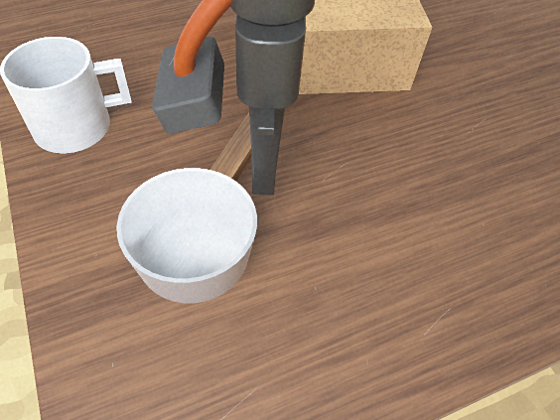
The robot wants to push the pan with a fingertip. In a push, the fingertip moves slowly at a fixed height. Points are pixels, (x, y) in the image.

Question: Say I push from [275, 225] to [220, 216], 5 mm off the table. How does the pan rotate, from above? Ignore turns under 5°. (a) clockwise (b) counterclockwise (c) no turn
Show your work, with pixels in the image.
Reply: In the image, it goes mostly left.
The center of mass is at [195, 233]. Projected to the push's height, it's at [197, 242].
The push's line passes above the center of mass.
Pushing left, above the center of mass, turns it counterclockwise.
Answer: b
